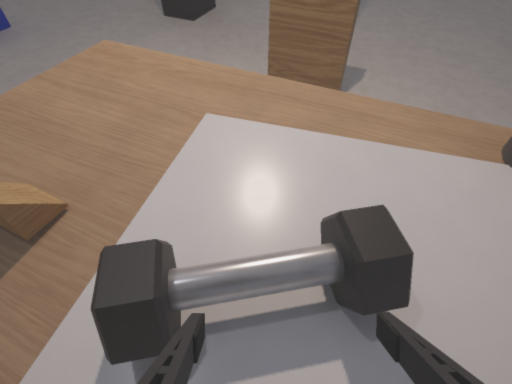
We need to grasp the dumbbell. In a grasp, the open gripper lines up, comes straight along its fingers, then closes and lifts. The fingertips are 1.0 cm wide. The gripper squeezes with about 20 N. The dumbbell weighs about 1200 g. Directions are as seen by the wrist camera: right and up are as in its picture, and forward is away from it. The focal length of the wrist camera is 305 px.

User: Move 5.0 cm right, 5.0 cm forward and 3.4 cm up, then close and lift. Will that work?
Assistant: No.
